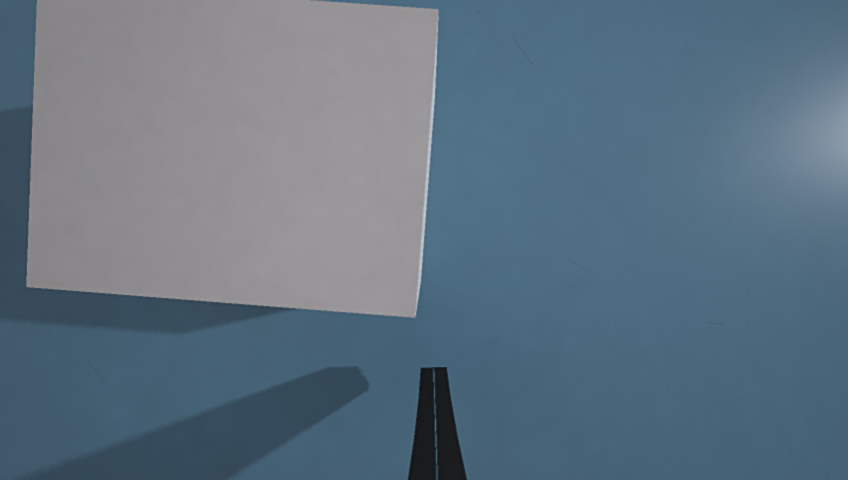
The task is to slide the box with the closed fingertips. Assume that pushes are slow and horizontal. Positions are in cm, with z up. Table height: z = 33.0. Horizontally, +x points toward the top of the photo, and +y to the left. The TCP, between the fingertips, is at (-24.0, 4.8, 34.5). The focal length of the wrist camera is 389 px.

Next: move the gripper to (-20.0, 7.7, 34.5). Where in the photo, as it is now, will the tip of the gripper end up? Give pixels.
(313, 211)

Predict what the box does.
It slides, and turns counterclockwise by about 5° (seen from above).
